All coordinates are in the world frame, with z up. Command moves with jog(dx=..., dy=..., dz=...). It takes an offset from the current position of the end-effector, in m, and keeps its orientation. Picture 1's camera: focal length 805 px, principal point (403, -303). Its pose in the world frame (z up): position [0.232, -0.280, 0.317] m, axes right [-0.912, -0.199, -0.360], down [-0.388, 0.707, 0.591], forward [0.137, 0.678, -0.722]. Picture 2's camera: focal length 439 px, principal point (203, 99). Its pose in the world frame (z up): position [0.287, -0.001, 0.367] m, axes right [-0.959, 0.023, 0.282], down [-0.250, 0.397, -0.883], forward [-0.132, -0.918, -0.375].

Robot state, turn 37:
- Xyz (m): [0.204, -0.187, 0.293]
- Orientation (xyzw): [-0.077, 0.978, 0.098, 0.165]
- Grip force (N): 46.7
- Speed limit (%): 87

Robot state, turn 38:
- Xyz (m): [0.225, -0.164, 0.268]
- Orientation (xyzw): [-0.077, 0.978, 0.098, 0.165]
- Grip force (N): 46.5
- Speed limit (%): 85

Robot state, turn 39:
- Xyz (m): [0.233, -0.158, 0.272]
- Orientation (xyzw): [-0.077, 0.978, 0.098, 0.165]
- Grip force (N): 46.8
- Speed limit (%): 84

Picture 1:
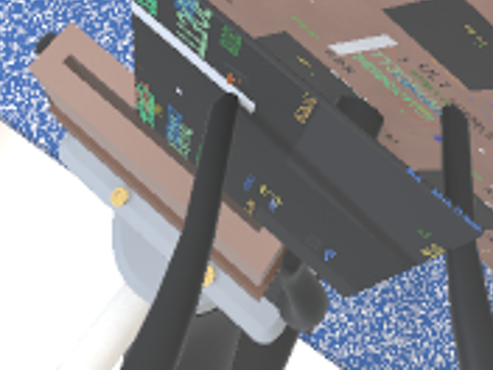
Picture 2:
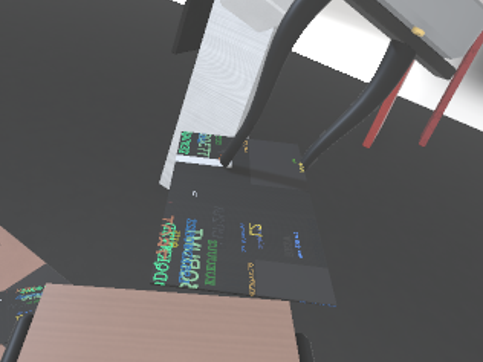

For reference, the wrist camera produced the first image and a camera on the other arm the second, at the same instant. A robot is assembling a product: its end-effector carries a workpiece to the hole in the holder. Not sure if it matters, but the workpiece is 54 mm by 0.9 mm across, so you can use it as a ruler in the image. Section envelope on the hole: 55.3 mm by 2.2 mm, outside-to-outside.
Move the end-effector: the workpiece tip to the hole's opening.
jog(dx=0.021, dy=0.005, dz=-0.004)
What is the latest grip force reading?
46.8 N
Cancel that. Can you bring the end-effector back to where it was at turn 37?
jog(dx=-0.029, dy=-0.029, dz=0.021)
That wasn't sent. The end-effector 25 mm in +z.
jog(dx=0.000, dy=0.000, dz=0.025)
